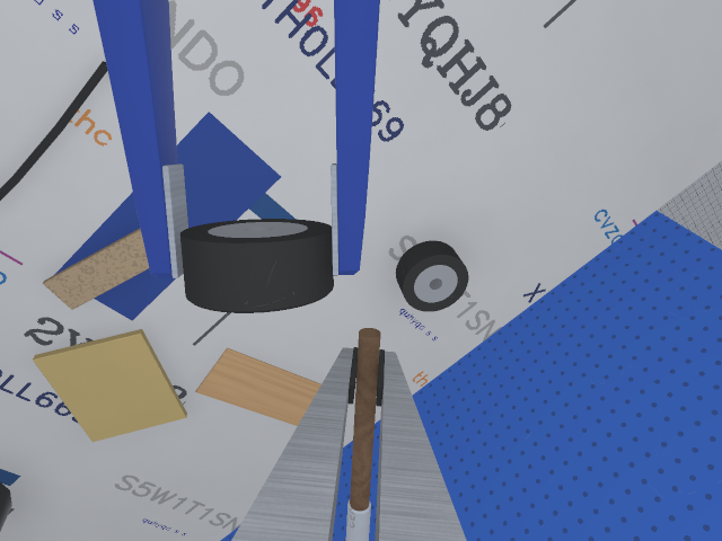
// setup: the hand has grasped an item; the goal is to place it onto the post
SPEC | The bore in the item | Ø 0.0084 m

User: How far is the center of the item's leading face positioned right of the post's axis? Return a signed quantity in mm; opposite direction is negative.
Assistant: -33.1
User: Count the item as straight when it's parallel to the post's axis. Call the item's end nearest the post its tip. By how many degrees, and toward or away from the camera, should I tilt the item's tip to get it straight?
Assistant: 5 degrees, away from the camera.
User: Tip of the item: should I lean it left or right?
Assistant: Left.
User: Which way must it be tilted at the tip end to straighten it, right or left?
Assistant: left
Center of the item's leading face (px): [261, 290]
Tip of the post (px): [369, 332]
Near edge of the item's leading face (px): [251, 314]
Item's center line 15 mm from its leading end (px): [259, 241]
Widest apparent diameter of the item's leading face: 148 px
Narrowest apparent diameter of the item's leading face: 41 px
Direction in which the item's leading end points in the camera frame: [0.00, 0.98, 0.22]
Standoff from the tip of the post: 12.9 mm
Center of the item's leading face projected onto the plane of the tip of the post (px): [262, 329]
